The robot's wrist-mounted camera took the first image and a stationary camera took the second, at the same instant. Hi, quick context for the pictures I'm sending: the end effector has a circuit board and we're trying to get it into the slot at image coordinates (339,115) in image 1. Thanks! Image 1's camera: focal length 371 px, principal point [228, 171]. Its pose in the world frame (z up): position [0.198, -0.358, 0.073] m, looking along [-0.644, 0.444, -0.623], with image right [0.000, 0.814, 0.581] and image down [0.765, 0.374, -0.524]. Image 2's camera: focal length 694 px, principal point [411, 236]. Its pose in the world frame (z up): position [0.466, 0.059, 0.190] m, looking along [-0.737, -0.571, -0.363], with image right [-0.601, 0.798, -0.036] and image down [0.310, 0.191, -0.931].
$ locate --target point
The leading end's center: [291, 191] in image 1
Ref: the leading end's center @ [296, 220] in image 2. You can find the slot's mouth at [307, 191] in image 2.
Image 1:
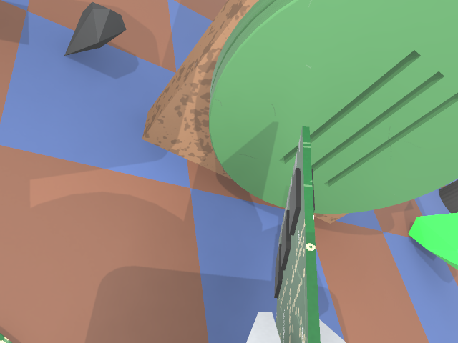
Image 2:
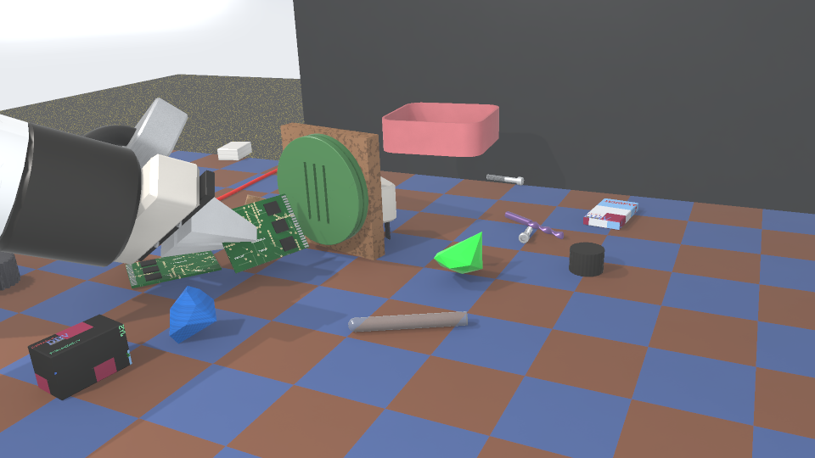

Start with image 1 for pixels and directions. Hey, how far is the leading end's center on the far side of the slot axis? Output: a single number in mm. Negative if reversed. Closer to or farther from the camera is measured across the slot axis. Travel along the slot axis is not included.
+11
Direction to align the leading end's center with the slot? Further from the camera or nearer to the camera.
nearer
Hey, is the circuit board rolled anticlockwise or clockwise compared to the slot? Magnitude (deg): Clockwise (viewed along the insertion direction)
anticlockwise, 34 degrees
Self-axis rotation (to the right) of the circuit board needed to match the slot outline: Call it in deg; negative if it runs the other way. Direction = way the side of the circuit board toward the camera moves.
+34
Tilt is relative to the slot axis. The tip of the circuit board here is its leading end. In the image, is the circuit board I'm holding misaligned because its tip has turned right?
Yes
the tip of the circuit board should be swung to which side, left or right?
left
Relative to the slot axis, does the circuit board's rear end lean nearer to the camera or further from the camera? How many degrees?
nearer, 7 degrees
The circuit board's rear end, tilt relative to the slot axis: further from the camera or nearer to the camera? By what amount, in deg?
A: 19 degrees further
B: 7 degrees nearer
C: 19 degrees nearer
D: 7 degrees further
B
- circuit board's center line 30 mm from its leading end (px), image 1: [291, 298]
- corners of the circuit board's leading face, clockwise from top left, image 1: [302, 126], [309, 127], [284, 238], [279, 237]
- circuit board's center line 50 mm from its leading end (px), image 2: [236, 239]
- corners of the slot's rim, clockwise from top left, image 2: [303, 161], [305, 162], [311, 219], [309, 219]
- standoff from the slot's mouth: 13 mm
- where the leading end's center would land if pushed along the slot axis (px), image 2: [309, 215]
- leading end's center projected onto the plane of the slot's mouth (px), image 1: [286, 155]
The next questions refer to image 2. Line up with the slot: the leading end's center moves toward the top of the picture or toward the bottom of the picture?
up
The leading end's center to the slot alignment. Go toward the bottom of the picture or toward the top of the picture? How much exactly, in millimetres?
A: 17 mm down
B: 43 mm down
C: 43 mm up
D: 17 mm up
D
